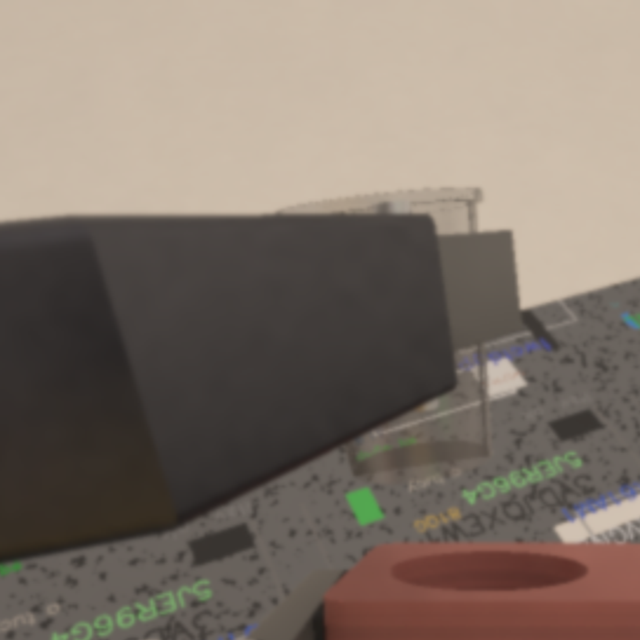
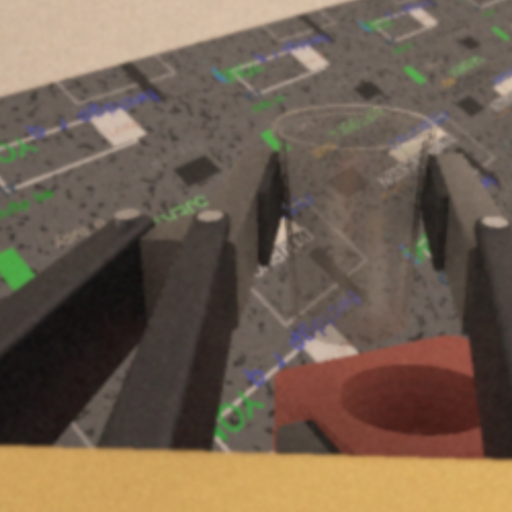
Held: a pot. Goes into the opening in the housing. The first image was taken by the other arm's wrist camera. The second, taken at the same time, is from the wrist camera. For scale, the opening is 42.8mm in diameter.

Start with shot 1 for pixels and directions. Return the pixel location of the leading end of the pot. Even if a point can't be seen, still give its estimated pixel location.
(422, 462)

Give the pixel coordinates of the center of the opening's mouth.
(488, 568)

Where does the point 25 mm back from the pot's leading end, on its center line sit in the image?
(403, 347)

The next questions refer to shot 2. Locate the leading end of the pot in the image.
(350, 312)

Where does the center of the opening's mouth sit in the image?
(417, 395)

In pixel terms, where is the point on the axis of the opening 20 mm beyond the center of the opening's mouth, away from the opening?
(418, 323)

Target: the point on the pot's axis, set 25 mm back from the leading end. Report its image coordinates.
(351, 227)

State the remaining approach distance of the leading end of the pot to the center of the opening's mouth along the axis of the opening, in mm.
22 mm

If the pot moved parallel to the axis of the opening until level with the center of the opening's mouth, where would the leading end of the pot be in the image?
(349, 392)

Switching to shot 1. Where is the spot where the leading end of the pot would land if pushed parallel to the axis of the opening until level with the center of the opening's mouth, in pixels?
(424, 559)

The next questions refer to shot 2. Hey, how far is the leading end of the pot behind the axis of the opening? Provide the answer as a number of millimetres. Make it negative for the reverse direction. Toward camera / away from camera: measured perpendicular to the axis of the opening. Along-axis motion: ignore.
1

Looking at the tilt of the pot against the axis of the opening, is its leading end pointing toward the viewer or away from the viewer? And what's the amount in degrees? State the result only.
13 deg away

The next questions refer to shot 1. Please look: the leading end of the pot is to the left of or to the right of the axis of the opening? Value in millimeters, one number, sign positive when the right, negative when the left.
-14

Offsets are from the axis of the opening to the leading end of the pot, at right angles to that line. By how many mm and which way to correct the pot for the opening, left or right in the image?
14 mm right
